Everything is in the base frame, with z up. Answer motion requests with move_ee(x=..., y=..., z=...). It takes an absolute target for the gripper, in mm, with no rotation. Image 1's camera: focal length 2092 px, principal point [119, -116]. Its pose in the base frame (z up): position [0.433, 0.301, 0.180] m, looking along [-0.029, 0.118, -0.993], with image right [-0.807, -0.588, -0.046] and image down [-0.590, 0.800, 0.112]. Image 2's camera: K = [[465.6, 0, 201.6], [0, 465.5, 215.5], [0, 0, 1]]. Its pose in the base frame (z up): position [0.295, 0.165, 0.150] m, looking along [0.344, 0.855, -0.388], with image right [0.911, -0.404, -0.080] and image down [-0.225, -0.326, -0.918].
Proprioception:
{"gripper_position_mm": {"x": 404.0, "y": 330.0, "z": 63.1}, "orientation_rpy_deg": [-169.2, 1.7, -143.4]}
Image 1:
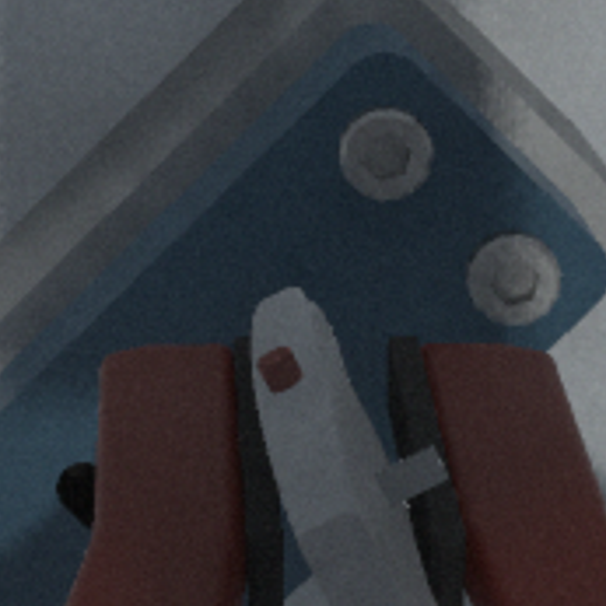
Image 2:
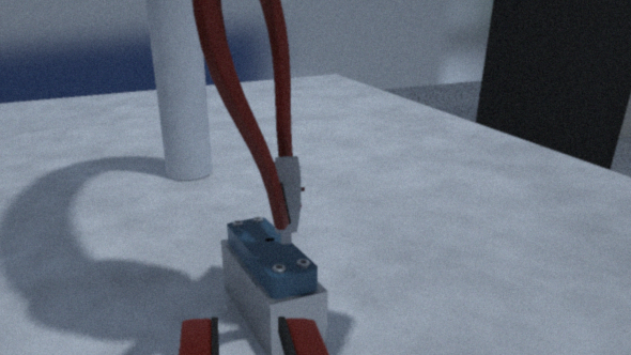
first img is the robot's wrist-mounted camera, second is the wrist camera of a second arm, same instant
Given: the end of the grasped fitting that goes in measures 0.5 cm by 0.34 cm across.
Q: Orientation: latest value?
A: [-169.2, 1.7, -143.4]

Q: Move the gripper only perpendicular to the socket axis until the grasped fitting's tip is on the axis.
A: move_ee(x=407.0, y=349.5, z=63.1)
